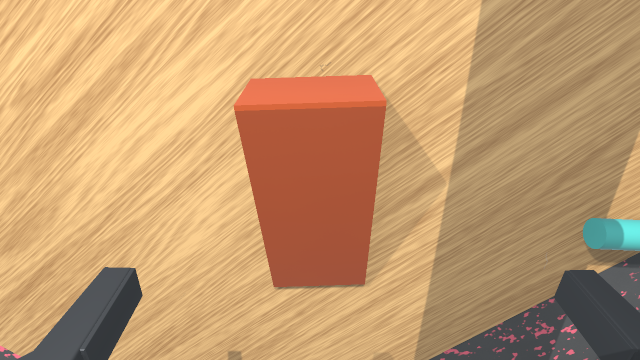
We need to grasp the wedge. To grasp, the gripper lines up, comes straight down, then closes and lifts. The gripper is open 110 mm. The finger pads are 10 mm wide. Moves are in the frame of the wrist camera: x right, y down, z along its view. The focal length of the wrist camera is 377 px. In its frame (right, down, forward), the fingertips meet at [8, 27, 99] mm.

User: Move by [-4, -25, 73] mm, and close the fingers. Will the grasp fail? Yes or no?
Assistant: No

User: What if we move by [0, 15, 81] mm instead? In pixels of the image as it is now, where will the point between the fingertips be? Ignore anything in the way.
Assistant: [337, 267]

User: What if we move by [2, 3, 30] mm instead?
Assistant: [349, 266]

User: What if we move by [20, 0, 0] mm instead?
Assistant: [427, 282]

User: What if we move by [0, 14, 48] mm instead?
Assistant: [341, 284]

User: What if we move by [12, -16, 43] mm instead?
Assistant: [373, 210]
